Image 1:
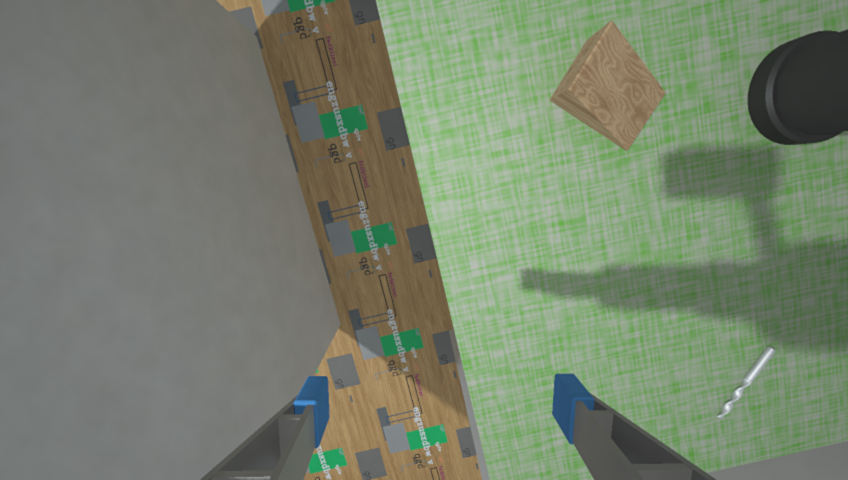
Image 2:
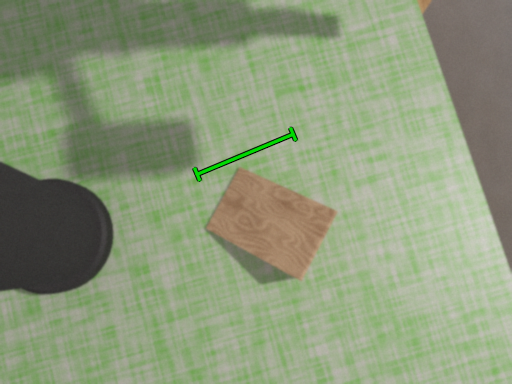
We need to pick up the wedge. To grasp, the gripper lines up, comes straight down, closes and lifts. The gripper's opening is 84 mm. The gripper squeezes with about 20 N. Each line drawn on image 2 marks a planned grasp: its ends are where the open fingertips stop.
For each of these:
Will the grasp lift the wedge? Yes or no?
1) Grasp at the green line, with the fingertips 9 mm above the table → No
